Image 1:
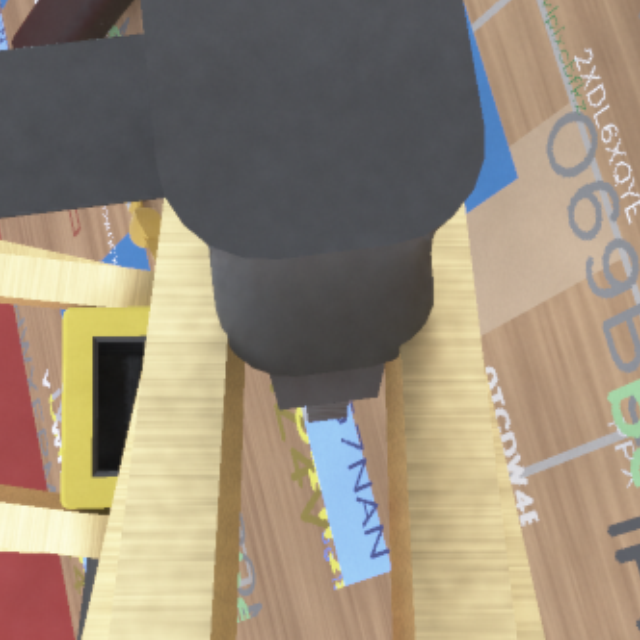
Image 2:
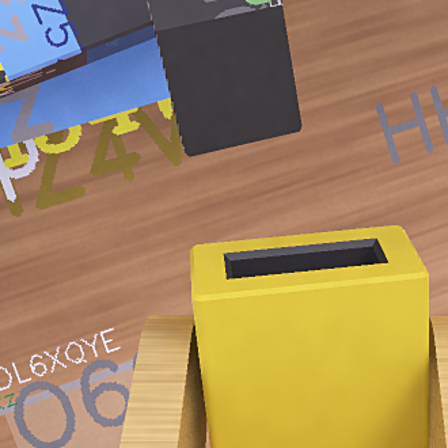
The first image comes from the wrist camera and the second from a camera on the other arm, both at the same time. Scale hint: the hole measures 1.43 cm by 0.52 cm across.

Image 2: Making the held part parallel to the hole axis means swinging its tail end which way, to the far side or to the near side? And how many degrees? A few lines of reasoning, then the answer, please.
If it were straight, the held part would be seen about 74° from end-on
It's seen about 65° from end-on
Its tail end leans 74 - 65 = 9° to the near side, so its tip points to the far side
Answer: Far side, 9 degrees
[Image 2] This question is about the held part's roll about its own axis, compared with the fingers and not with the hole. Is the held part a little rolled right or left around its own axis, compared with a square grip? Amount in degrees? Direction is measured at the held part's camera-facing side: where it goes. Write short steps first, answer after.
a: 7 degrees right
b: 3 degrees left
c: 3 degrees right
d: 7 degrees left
Across its tip, its midline runs from (186, 149) to (295, 124)
Square in the fingers, that would run from (186, 146) to (297, 127)
So it's rolled about 7° right
Answer: a
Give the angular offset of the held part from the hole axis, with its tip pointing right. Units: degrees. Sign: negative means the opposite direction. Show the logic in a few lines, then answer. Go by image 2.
Tip at (241, 136)
10 mm back along its center line: (224, 52)
If it were straight, that would be at (233, 47)
The difference has a component of 8.8 px left
At about 9.31 px/mm, that's 8.8 / 9.31 = 0.9 mm
Its tail end leans asin(0.9 / 10) = 5° that way, so its tip points right
Answer: 5
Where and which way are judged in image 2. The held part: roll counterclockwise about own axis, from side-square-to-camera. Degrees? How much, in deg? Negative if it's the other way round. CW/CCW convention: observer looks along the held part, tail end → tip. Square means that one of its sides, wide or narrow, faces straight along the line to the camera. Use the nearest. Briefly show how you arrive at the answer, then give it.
Across its tip, its midline runs from (186, 149) to (295, 124)
Square to the camera, that would run from (186, 147) to (296, 126)
So it's rolled about 5° counterclockwise
Answer: 5
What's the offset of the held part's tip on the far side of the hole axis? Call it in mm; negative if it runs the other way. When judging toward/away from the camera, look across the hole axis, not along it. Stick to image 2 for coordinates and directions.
21.3
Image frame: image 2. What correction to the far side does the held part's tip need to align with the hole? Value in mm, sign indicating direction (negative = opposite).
-21.3
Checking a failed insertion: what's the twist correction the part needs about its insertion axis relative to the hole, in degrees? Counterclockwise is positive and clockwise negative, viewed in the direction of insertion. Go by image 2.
-6°
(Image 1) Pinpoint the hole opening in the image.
(121, 405)
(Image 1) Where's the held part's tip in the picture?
(320, 360)
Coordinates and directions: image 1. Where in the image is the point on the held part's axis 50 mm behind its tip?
(314, 253)
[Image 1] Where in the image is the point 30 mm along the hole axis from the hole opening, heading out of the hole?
(124, 395)
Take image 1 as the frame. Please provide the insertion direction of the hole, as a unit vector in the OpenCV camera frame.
[-0.16, 0.20, 0.97]
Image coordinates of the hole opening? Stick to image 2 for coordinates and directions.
(304, 257)
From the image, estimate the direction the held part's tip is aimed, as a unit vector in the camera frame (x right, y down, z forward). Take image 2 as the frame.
[0.12, 0.80, 0.59]
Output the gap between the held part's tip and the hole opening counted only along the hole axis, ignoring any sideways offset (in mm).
6.3 mm
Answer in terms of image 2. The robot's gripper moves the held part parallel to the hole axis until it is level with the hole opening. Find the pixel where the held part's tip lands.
(246, 189)
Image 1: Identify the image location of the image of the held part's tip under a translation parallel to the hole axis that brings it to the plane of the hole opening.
(312, 364)
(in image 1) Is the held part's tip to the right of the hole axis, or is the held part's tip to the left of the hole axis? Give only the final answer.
Right
